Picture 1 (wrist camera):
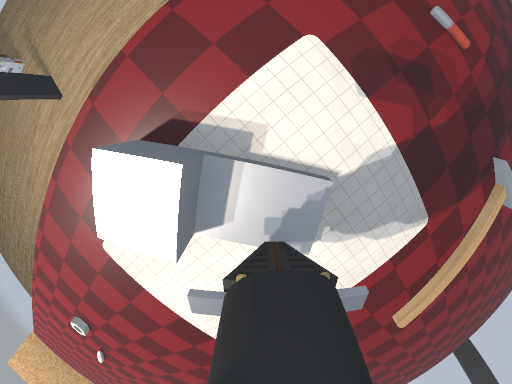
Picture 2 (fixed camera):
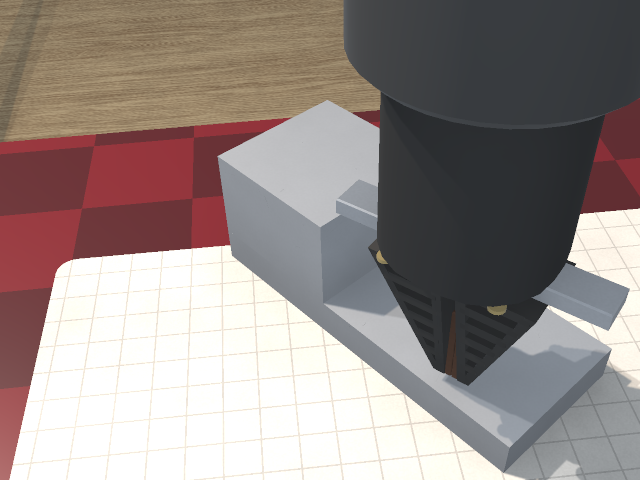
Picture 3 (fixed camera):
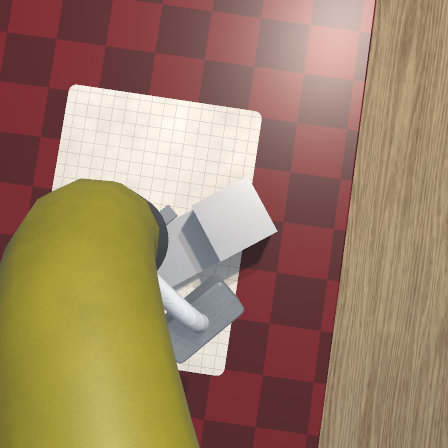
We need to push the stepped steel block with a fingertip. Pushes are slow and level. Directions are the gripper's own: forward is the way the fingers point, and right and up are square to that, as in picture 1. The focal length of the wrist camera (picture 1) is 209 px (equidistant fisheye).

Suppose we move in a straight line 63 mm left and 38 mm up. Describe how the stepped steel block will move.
It slides along with almost no turn.
